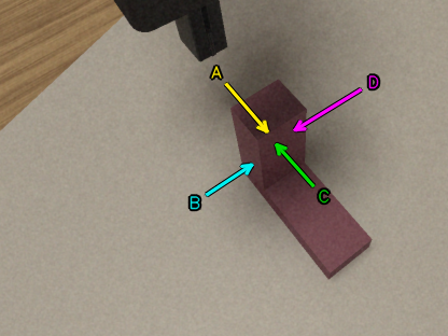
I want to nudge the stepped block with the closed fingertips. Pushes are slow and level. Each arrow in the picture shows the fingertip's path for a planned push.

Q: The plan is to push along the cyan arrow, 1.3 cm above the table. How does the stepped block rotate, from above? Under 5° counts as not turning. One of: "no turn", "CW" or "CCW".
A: CW
